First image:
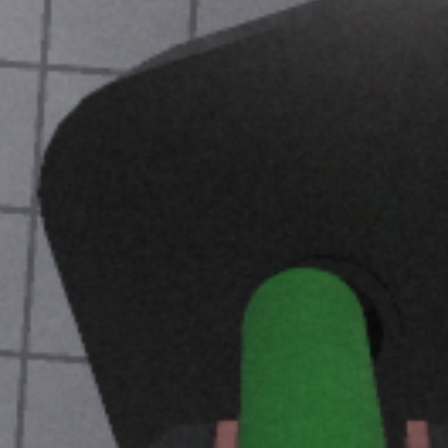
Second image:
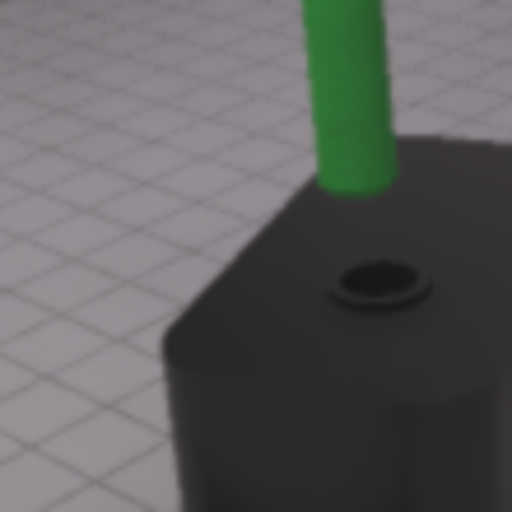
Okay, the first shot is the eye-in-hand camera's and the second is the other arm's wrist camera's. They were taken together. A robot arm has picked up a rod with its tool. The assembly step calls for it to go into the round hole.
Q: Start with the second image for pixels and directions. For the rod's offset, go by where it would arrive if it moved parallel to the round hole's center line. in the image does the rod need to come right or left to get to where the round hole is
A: right

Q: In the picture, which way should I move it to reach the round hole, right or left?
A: right

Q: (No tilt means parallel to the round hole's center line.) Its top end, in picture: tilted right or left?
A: left

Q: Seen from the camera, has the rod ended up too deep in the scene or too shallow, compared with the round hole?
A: Too shallow

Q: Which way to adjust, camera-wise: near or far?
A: Far.

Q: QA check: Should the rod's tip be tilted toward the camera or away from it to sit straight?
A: The tip should be tilted 6° away from the camera.

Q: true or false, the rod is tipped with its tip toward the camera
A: true
